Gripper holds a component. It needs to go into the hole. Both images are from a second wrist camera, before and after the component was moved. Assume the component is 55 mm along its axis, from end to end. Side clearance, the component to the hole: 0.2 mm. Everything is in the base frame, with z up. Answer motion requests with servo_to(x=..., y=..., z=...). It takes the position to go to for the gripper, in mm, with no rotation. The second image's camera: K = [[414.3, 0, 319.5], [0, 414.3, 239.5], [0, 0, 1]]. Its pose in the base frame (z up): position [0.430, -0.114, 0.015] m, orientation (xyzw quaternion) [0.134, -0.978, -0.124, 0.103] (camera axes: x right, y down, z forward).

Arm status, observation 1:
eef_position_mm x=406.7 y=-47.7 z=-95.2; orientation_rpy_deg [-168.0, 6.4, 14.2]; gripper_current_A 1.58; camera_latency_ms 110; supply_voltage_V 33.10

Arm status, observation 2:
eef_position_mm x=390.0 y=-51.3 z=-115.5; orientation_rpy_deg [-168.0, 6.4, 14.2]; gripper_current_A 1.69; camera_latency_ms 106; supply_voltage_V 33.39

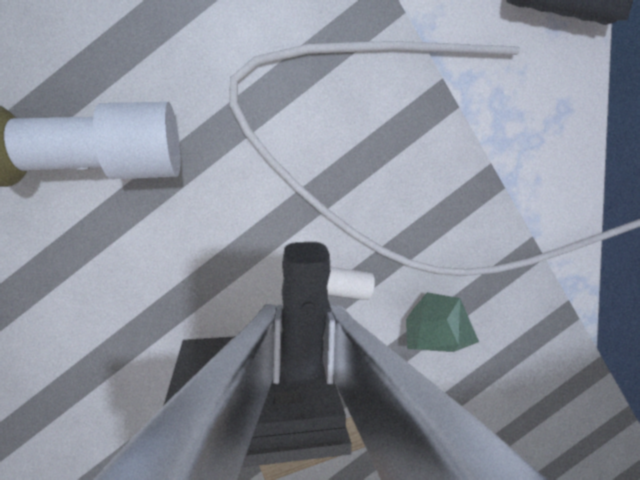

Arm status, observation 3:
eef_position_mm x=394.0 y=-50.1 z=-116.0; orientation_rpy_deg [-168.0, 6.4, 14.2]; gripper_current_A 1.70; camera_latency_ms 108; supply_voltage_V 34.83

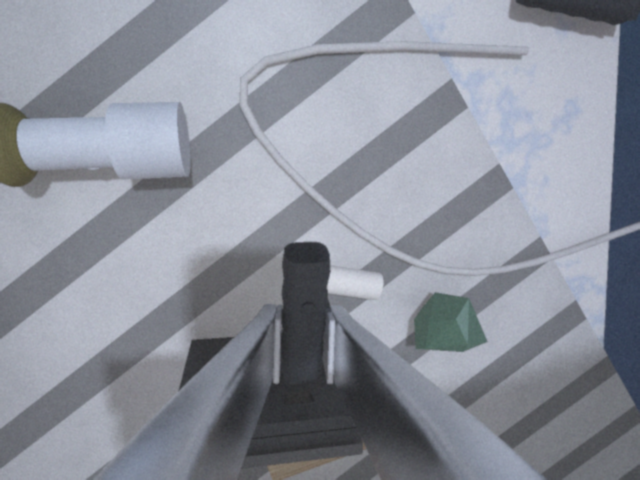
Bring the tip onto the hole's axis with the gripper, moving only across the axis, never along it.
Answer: servo_to(x=394.4, y=-50.0, z=-117.4)
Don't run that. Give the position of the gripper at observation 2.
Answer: x=390.0 y=-51.3 z=-115.5
